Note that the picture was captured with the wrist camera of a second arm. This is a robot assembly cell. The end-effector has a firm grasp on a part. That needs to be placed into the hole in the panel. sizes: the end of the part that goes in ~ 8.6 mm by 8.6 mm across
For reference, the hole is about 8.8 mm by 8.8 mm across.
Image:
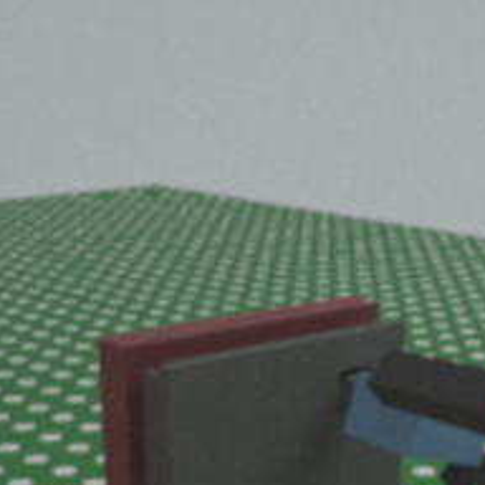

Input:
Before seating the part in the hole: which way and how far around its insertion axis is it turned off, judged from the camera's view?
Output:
clockwise 17.9°

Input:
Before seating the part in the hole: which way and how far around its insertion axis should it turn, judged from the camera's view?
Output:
counterclockwise 17.9°

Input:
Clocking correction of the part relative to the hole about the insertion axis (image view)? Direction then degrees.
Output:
CCW 17.9 deg

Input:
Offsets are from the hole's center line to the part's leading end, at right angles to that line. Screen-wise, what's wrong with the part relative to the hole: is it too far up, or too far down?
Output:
It's too far down on the screen.

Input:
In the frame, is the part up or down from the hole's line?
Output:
It's down from the line in the frame.

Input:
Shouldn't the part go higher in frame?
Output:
Yes

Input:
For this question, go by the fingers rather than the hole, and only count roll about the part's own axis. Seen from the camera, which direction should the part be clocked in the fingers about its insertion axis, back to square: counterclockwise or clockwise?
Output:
clockwise

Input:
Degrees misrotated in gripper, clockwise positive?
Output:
-31.7°

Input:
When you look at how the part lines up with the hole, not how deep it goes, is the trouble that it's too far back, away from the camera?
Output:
No

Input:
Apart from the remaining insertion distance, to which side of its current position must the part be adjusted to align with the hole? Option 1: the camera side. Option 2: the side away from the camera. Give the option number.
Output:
2

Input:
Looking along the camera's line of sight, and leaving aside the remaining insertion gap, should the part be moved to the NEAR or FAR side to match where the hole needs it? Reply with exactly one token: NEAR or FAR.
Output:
FAR
